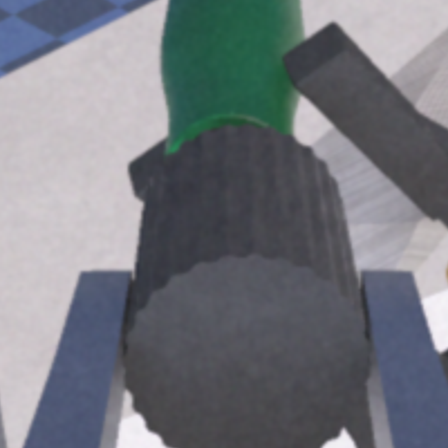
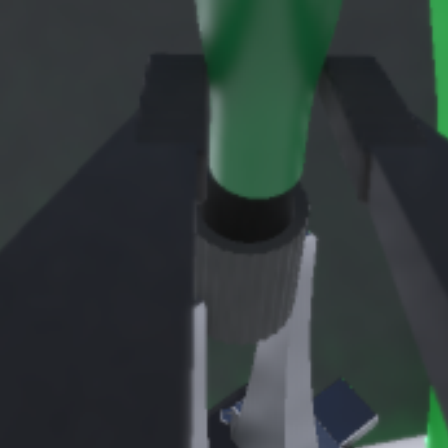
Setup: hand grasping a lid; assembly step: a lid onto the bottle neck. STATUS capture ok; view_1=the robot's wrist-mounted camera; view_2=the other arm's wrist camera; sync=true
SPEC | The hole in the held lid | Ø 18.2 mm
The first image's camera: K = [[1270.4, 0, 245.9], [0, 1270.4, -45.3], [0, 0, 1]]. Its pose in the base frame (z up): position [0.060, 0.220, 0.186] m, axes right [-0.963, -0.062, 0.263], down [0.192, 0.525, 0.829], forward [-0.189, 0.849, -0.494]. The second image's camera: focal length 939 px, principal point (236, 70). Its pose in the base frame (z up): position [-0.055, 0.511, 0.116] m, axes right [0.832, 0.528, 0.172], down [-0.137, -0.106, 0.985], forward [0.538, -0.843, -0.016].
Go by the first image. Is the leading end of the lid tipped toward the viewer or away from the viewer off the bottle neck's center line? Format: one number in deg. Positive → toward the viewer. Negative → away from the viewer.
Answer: 0

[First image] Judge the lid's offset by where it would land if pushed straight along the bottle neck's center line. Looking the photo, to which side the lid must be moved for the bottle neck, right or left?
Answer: Left

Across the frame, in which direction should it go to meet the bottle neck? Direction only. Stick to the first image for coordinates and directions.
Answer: left

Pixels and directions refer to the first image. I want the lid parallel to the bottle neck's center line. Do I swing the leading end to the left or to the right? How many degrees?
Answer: Right, 1 degree
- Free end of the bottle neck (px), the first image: (229, 177)
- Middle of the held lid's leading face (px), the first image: (242, 217)
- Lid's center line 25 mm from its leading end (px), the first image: (246, 339)
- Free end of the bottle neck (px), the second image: (256, 163)
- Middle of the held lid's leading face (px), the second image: (246, 203)
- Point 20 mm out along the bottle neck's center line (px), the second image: (251, 231)
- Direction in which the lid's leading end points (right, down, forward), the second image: [0.05, -0.74, -0.67]
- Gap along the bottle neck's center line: 10.2 mm
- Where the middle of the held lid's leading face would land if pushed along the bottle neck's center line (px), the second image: (249, 167)
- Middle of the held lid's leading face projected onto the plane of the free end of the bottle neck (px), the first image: (243, 177)
